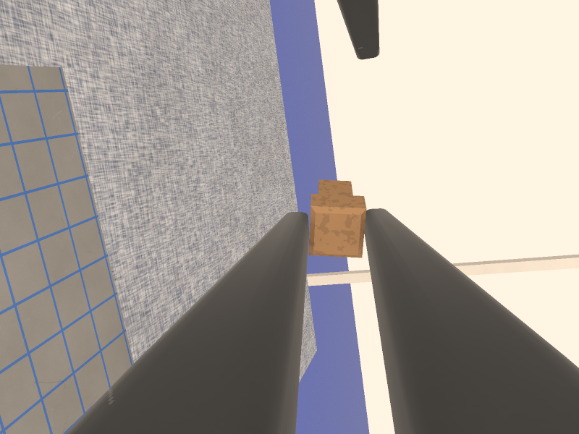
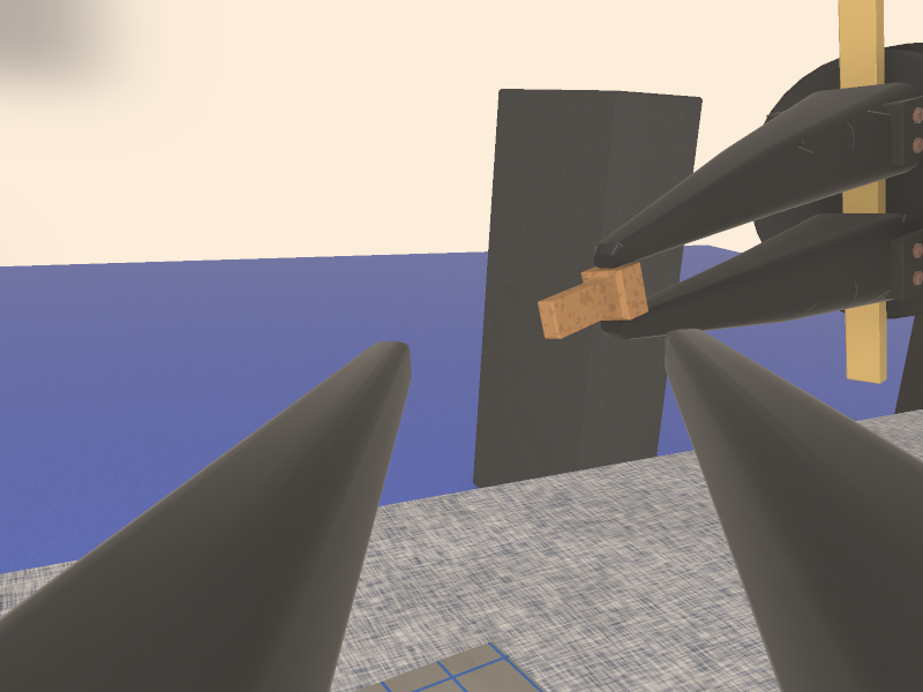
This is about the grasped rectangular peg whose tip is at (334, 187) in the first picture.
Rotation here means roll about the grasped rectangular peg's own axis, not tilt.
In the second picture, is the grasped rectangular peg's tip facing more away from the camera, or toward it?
Toward
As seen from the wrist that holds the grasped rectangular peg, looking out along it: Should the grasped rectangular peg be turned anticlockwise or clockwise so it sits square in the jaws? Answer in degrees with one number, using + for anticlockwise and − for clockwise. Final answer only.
6
